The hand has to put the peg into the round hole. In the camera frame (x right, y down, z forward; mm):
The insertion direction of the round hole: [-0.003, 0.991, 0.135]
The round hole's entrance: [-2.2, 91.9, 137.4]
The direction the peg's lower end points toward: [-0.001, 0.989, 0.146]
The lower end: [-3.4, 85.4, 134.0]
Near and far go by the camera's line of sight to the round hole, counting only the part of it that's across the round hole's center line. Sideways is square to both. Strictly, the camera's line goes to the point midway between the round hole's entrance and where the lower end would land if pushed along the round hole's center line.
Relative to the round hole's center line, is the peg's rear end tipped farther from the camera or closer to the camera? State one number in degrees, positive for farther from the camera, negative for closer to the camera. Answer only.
-1
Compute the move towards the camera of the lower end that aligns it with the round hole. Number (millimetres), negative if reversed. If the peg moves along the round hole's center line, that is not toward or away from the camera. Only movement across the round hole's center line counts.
-2.5
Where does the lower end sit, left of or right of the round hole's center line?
left
